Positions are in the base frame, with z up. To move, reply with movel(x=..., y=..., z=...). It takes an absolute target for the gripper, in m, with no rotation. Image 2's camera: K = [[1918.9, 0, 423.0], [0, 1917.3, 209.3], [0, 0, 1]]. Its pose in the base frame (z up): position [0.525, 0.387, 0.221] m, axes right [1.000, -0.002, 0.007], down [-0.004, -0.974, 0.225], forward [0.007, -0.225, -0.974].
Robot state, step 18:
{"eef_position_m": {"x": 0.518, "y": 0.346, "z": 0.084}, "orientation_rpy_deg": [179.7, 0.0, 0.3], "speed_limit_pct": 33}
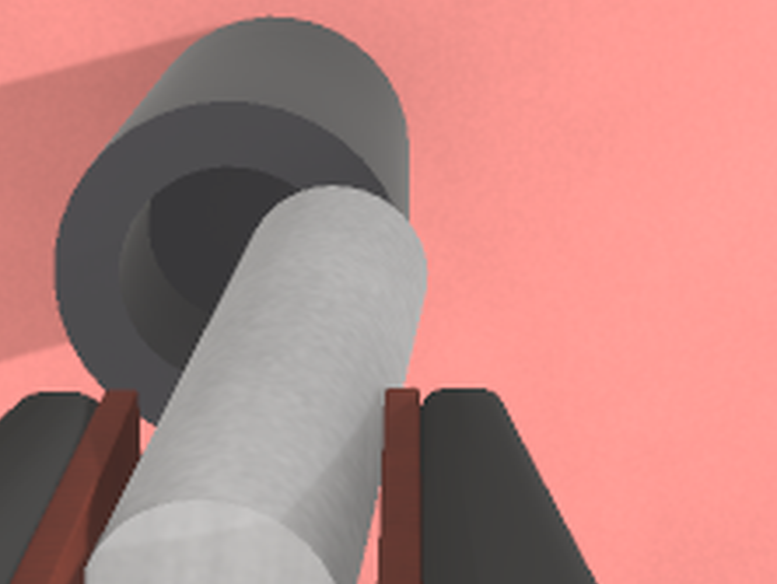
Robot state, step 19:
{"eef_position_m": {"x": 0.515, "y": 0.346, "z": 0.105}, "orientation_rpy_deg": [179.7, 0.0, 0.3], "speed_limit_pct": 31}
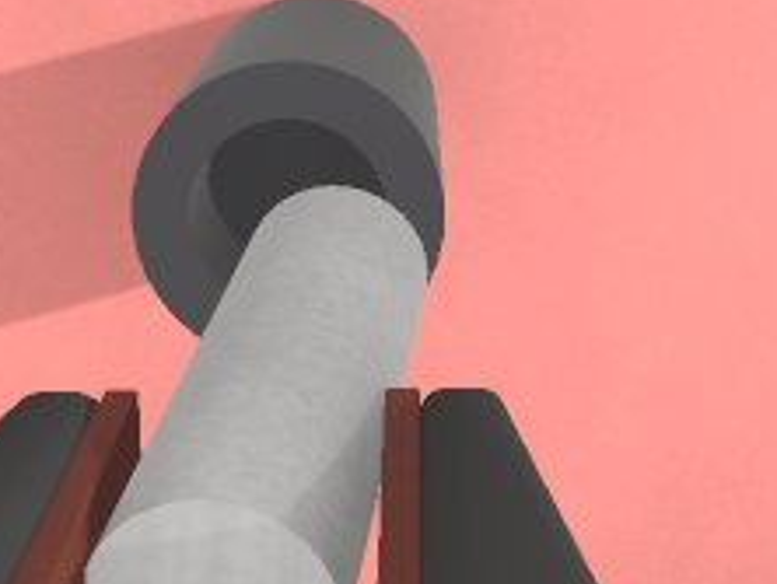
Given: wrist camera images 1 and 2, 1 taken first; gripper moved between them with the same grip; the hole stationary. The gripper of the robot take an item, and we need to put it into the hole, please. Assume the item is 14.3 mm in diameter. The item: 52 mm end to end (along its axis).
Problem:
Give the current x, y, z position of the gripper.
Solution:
{"x": 0.515, "y": 0.346, "z": 0.105}

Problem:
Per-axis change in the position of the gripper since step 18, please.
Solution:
{"x": -0.003, "y": 0.000, "z": 0.021}

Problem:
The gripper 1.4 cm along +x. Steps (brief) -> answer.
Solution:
Now at {"x": 0.515, "y": 0.346, "z": 0.105}
Move by {"x": 0.014, "y": 0.000, "z": 0.000}
x: 0.515 + 0.014 = 0.529
y: 0.346 + 0.000 = 0.346
z: 0.105 + 0.000 = 0.105
Answer: movel(x=0.529, y=0.346, z=0.105)
